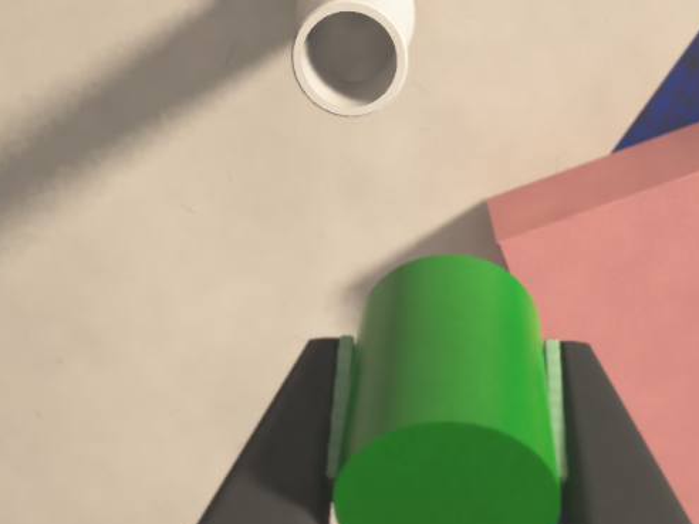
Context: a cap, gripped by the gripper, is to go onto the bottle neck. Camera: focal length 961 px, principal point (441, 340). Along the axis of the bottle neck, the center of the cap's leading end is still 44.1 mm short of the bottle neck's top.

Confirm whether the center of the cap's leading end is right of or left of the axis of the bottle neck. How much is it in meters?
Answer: 0.0131 m right
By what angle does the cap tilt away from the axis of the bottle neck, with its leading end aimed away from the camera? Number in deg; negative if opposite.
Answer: -6
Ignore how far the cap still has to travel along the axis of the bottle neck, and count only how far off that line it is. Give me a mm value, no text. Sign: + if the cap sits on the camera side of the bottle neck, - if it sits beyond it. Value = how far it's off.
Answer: -23.7
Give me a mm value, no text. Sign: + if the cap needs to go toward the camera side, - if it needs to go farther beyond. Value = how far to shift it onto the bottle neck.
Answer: 23.7
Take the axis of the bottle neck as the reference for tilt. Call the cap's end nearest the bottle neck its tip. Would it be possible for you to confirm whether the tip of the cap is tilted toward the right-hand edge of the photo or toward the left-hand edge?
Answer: It is tilted toward the right-hand edge.
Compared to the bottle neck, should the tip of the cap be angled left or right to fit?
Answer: Left.
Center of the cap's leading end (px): (449, 330)
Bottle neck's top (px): (349, 60)
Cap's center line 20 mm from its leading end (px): (447, 435)
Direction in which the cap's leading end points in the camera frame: [0.01, -0.59, 0.81]
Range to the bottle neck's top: 15.5 cm
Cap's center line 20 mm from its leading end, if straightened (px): (459, 419)
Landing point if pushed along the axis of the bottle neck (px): (434, 203)
